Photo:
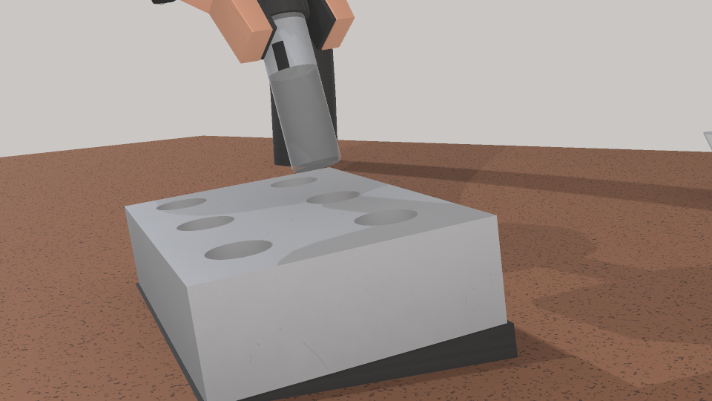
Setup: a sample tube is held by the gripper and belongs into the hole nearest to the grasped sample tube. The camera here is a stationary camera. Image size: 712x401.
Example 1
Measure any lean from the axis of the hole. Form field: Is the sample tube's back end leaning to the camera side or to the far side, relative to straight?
The back end leans 15° to the far side.

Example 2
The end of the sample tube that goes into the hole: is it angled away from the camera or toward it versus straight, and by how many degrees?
Toward the camera, 15°

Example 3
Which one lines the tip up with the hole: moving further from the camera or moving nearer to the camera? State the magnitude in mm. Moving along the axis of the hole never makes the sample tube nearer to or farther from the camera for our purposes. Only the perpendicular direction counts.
0.2 mm further

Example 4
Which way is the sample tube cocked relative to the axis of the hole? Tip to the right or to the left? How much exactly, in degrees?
7 degrees right

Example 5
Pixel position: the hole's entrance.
[333, 197]

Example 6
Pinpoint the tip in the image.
[317, 166]

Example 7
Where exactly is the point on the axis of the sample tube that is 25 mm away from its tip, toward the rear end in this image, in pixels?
[297, 89]

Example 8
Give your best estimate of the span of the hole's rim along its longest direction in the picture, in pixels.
54

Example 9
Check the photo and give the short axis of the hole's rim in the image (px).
10

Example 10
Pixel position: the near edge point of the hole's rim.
[334, 202]

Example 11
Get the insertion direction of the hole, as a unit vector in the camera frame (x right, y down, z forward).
[0.13, 0.97, 0.20]

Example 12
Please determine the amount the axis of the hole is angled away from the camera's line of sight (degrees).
79

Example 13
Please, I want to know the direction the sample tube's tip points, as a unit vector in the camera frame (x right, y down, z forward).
[0.25, 0.97, -0.06]

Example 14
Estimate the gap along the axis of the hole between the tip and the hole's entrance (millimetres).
10.3

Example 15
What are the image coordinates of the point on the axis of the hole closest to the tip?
[328, 165]

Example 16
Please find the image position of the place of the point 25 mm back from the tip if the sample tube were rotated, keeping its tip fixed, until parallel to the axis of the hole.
[306, 86]

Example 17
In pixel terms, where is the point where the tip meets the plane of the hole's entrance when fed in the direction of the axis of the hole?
[322, 198]
